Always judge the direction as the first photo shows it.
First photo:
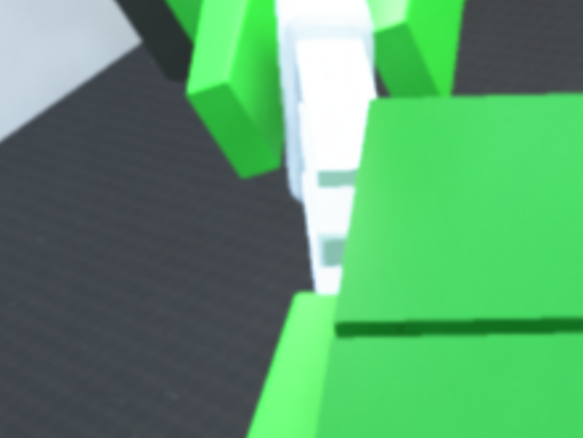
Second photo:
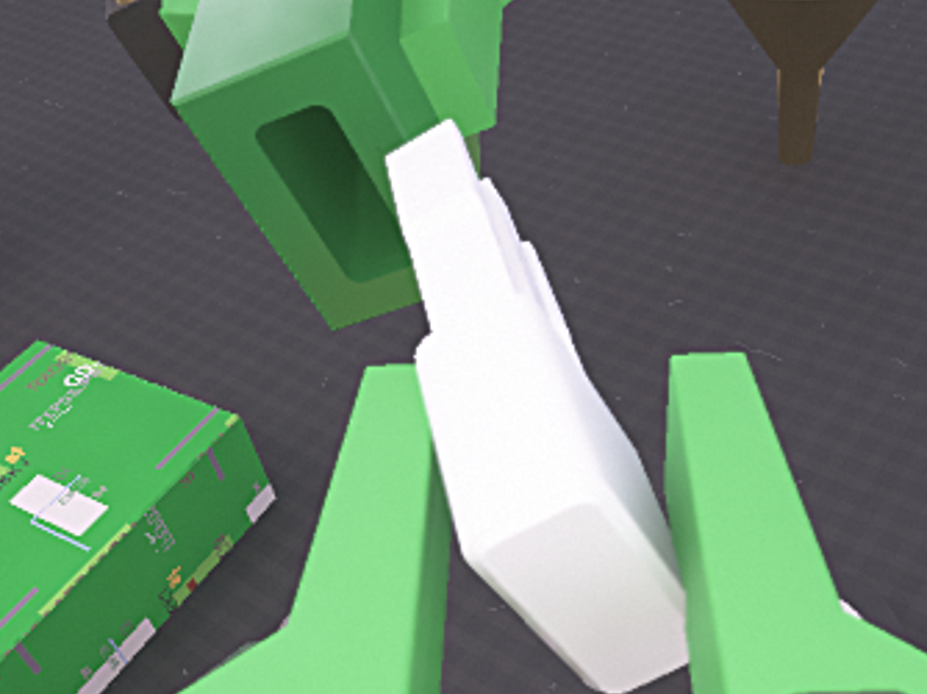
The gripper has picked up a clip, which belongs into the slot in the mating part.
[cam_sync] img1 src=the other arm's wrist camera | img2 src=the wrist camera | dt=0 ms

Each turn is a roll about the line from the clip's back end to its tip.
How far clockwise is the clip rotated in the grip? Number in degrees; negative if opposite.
24
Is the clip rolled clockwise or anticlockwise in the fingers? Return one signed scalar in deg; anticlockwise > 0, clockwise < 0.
-24
